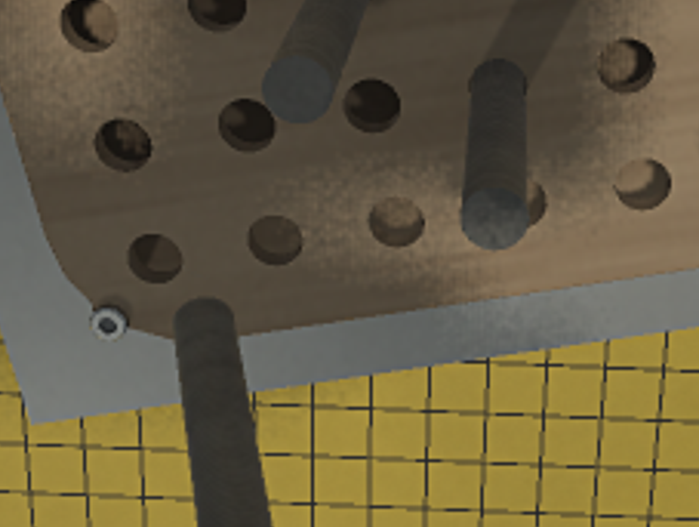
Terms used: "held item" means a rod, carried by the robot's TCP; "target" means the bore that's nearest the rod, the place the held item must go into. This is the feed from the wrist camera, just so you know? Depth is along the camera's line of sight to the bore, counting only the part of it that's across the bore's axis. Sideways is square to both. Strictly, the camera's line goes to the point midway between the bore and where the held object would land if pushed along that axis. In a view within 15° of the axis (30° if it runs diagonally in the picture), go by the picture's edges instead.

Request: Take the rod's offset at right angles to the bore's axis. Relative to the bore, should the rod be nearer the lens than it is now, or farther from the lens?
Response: Farther
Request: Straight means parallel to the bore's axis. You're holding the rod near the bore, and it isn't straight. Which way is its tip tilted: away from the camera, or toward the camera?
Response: toward
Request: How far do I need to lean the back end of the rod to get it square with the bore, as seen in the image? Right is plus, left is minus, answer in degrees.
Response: -18°
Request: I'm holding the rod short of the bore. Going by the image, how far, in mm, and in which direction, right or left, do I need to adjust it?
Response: 4.4 mm, right
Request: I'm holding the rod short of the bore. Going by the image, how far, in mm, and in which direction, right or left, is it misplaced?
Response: 4.4 mm, left
